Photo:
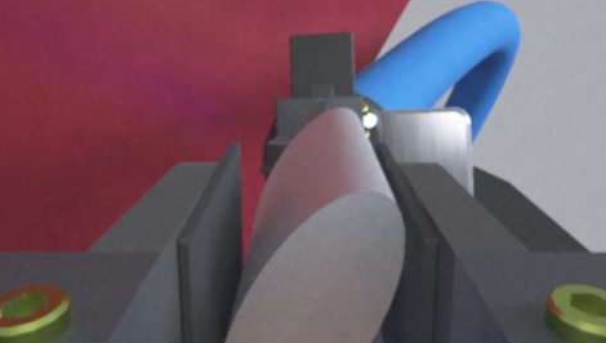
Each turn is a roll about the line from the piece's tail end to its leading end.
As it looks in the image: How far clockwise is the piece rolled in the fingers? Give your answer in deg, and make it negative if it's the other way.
29
